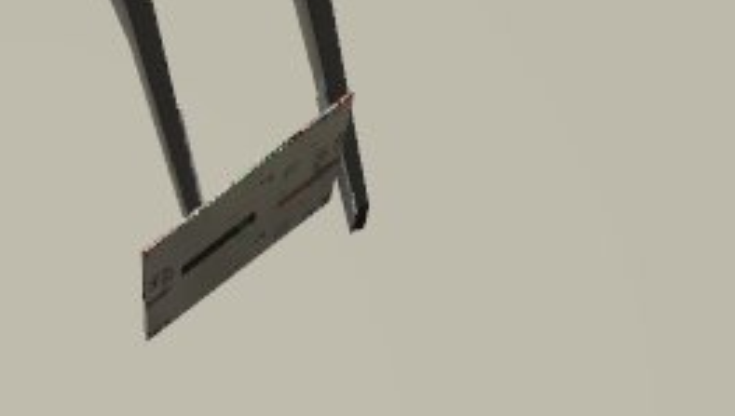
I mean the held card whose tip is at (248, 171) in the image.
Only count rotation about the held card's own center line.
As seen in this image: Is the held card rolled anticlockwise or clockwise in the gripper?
anticlockwise
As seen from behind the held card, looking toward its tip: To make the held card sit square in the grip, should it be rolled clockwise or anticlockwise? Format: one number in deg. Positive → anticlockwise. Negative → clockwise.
25
